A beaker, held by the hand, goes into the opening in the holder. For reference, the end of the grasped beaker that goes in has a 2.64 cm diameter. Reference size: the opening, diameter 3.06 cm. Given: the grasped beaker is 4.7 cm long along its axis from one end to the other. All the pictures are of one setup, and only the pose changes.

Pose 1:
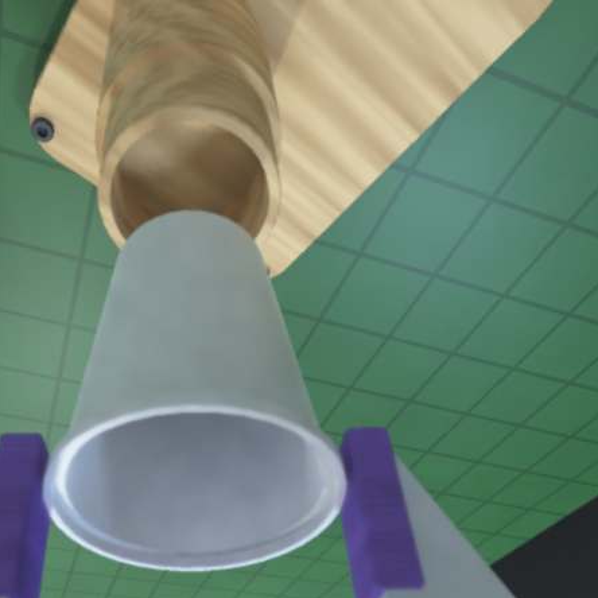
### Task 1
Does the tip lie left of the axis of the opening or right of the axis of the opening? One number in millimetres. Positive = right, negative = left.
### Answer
-0.2
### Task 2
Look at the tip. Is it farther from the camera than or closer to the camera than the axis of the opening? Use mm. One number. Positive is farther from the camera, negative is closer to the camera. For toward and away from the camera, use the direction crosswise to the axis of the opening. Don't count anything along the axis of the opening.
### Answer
2.0
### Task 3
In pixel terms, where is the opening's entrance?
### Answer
[190, 204]

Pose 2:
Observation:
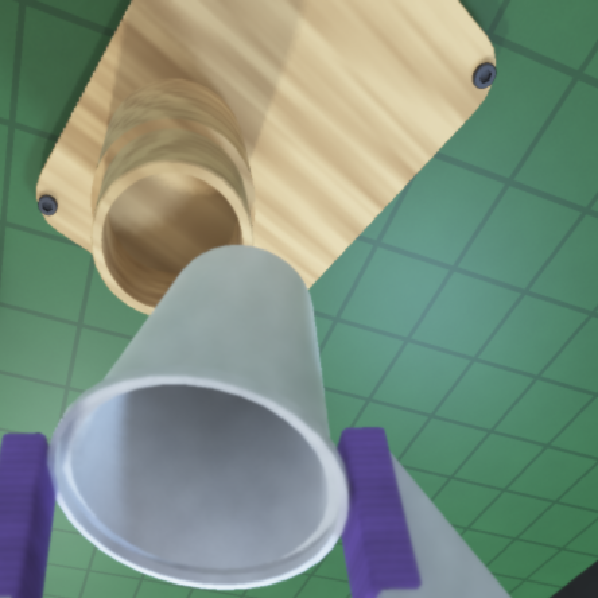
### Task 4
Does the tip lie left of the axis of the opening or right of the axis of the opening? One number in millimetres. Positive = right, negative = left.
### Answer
12.9
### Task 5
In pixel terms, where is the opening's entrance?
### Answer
[172, 247]
